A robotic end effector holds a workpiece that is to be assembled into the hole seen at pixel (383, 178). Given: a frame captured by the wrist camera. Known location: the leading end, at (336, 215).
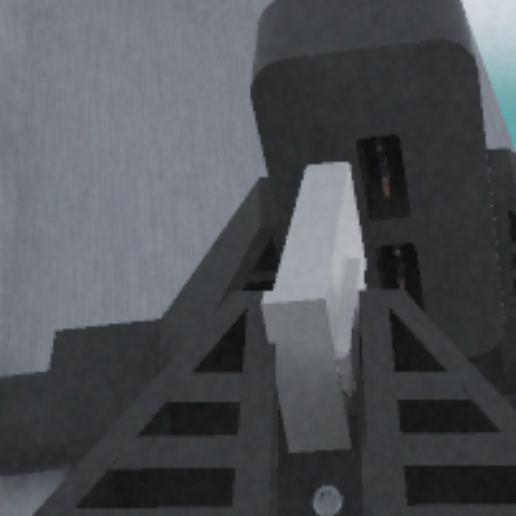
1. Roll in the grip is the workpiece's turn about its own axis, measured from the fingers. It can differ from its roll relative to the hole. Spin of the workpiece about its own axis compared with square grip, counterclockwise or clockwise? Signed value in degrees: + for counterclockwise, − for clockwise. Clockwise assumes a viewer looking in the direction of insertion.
8.6
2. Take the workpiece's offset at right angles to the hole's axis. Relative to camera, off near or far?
Near
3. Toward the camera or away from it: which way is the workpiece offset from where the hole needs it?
Toward
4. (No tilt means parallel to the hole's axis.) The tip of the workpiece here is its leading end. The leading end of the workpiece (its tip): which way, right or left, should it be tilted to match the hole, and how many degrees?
Left, 4.6°
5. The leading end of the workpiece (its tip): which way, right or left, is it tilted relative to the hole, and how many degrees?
Right, 4.6°
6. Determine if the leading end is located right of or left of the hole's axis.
left
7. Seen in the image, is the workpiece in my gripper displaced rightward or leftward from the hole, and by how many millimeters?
Leftward, 6.0 mm
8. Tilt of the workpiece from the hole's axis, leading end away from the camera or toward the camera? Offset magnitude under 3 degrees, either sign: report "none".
away
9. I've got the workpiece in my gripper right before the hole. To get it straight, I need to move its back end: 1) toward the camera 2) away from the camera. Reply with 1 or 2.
2
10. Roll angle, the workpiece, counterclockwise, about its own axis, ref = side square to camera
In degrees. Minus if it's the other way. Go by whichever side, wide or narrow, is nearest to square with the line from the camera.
18.2
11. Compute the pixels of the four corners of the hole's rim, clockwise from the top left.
(354, 139), (399, 133), (411, 217), (369, 221)
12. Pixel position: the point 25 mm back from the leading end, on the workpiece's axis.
(312, 344)
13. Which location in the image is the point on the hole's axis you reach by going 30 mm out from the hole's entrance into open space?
(398, 364)
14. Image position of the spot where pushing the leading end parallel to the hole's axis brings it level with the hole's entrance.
(335, 135)
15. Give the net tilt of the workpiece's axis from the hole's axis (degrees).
14.5 degrees
